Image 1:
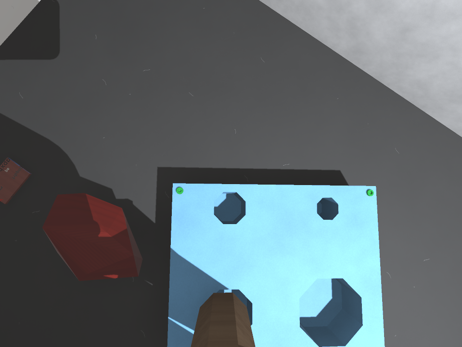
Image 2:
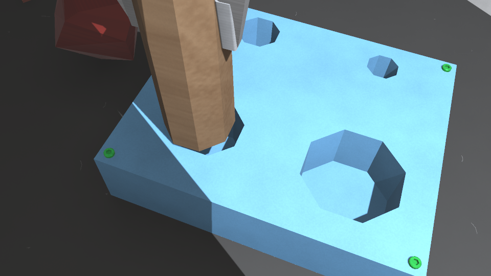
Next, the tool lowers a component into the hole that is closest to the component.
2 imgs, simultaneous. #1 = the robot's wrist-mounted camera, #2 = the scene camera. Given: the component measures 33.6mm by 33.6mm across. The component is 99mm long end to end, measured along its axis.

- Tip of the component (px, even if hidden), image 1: [223, 316]
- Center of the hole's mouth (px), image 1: [229, 314]
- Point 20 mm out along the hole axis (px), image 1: [230, 327]
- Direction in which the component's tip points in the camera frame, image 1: [-0.03, 0.11, 0.99]
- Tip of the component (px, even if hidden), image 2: [200, 123]
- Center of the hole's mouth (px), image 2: [208, 125]
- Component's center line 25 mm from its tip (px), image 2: [194, 90]
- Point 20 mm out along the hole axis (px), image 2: [206, 100]
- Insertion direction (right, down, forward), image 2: [-0.03, 0.57, 0.82]
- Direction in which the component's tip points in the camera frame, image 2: [0.01, 0.58, 0.81]
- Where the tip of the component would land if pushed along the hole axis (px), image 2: [200, 124]
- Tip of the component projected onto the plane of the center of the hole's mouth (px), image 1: [223, 316]
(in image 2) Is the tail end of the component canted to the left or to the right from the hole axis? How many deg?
2° left
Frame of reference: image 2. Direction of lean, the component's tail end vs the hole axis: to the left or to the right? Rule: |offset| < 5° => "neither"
neither
